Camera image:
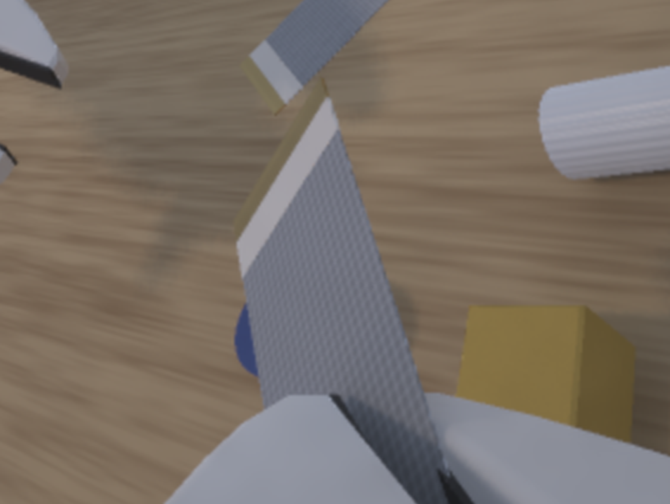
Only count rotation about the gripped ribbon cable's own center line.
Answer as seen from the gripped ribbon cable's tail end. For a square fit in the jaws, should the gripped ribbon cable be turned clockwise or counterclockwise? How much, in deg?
21° counterclockwise
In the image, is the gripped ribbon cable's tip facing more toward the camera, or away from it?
away
